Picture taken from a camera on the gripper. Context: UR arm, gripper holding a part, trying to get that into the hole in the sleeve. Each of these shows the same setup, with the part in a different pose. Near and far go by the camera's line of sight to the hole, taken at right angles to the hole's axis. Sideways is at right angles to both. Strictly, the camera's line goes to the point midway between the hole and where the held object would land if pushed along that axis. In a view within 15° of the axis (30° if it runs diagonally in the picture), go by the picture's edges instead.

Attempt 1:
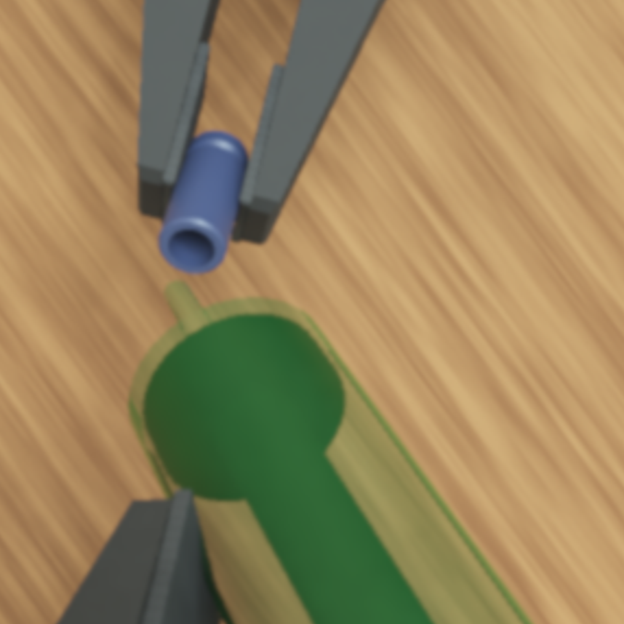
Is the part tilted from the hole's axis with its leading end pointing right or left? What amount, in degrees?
left, 26°
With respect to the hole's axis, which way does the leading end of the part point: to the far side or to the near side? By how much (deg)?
far side, 12°
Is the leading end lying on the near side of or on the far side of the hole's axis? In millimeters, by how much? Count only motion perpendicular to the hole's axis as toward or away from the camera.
far side, 1.6 mm

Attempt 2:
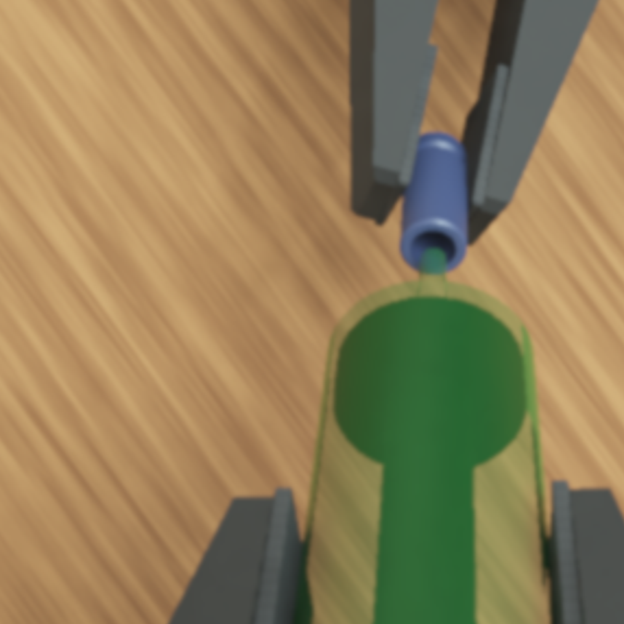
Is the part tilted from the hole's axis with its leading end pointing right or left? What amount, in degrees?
0°
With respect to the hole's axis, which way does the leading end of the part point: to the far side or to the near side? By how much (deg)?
0°
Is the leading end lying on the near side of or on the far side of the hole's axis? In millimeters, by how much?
0.0 mm

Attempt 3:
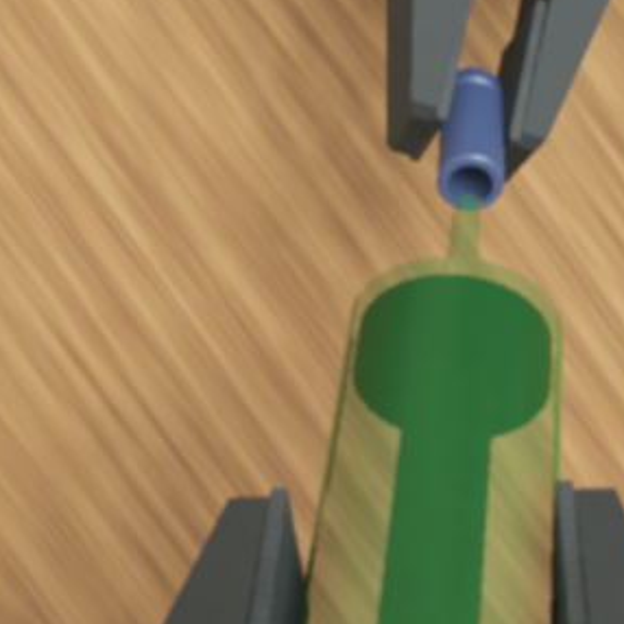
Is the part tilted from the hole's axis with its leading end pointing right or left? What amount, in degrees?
right, 3°
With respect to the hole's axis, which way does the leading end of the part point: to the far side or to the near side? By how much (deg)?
near side, 8°
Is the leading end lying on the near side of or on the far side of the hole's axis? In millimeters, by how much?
near side, 3.4 mm

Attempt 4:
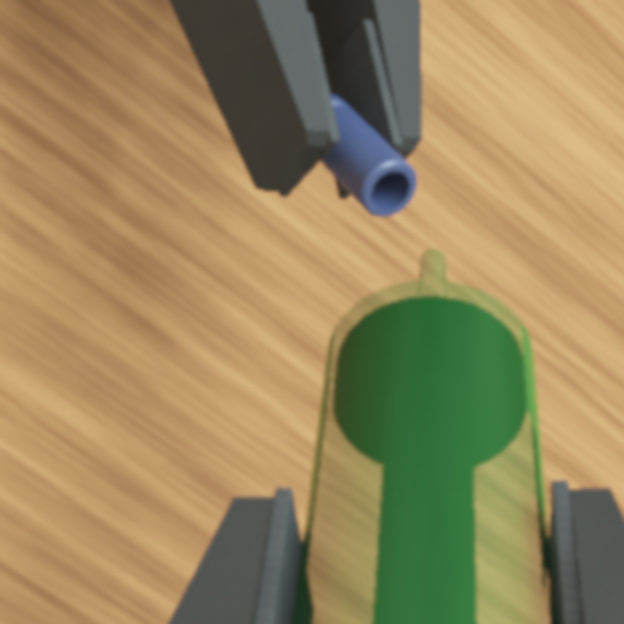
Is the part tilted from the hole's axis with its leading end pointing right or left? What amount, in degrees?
right, 24°
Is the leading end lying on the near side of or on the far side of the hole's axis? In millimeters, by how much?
near side, 1.6 mm

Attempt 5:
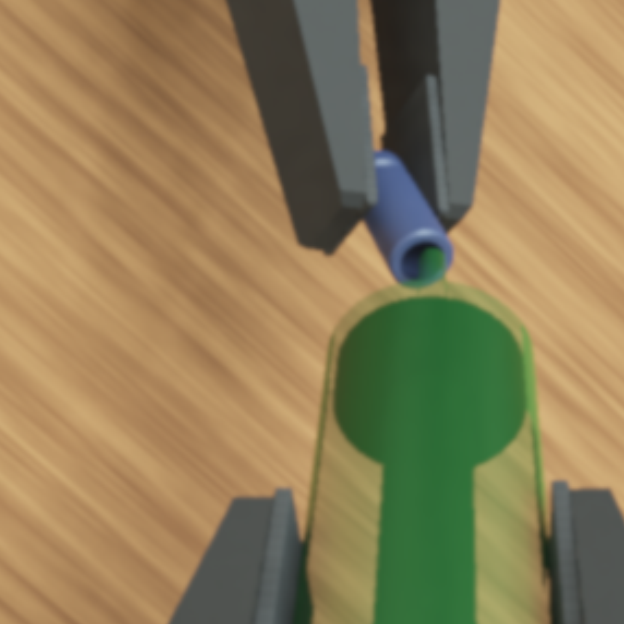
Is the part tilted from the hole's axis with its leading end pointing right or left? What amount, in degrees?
right, 18°
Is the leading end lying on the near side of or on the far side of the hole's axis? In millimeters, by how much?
0.0 mm

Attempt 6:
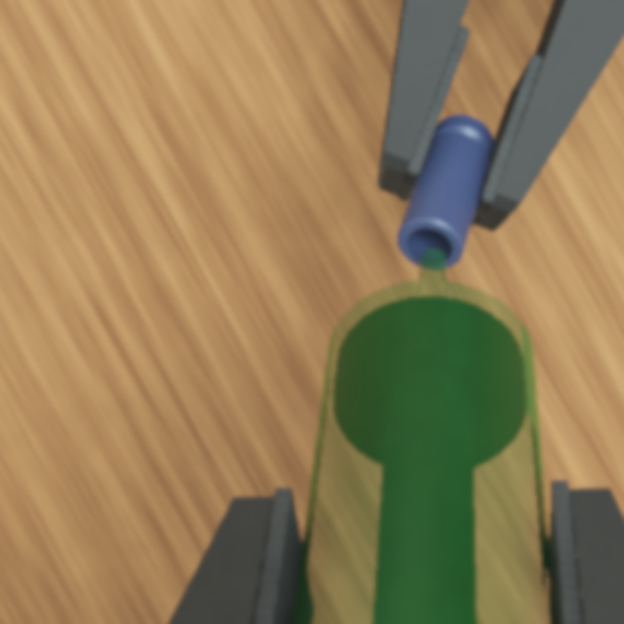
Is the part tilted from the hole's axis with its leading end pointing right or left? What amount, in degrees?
left, 9°
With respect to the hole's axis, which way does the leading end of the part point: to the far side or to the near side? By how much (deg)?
far side, 9°
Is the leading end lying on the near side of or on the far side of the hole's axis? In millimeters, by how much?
far side, 0.7 mm
